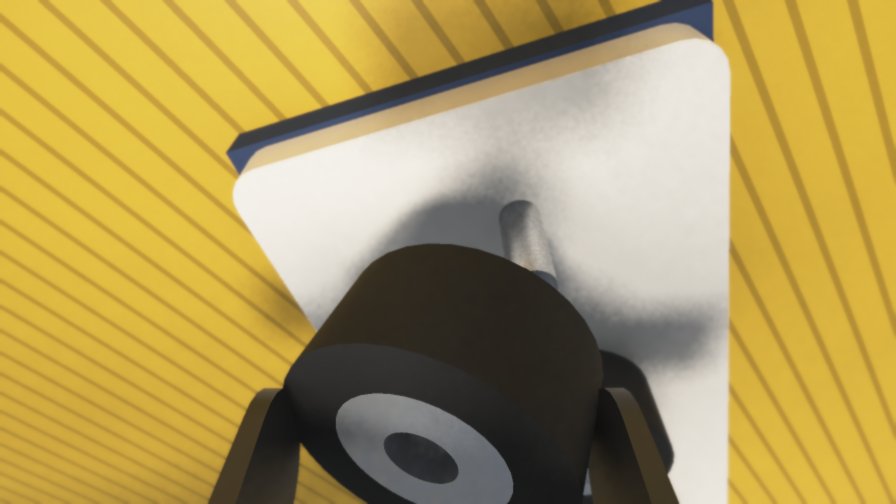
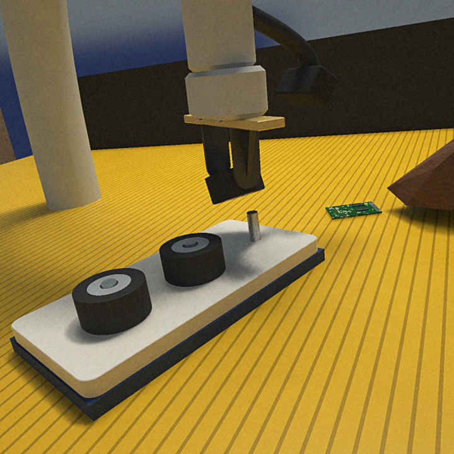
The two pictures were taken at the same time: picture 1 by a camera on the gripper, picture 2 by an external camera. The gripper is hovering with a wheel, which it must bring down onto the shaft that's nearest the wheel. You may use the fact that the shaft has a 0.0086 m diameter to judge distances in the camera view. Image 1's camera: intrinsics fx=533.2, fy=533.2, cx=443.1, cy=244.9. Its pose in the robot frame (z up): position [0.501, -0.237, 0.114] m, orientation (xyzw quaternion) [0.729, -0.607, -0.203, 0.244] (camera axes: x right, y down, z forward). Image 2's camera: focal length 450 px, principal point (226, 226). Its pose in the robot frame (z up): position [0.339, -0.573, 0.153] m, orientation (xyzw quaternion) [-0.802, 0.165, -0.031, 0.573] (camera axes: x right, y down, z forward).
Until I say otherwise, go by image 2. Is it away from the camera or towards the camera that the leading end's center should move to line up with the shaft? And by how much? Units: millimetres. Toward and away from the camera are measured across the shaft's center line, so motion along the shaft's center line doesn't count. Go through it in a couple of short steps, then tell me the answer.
Image 2: leading end at (239, 196), shaft at (252, 212)
Image 1: leading end at (468, 347), shaft at (533, 289)
Let g be the gap along the axis, d the offset away from image 2's camera, and s the offset to the right in image 2
s ≈ -8.3 mm
In image 2 it looks 13.1 mm out along the axis: 0.95 g + 0.32 d = 13.1
In image 1 it looks -12.2 mm across the axis (right is positive): -0.74 d + 0.67 s = -12.2
Solving: g = 10.8 mm, d = 9.0 mm
=> towards, 9.0 mm

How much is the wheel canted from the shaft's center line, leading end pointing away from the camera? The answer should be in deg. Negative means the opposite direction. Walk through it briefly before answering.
If it were straight, the wheel would be seen about 74° from end-on
It's seen about 91° from end-on
Its back end leans 91 - 74 = 17° away from the camera, so its leading end points towards the camera
=> -17
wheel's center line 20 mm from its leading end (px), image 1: (423, 452)
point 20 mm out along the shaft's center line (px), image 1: (552, 379)
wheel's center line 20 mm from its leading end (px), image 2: (231, 172)
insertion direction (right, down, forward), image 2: [0.14, 0.93, 0.34]
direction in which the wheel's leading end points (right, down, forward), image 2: [0.30, 0.95, 0.03]
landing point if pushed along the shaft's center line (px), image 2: (240, 210)
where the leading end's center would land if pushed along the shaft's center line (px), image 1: (466, 301)
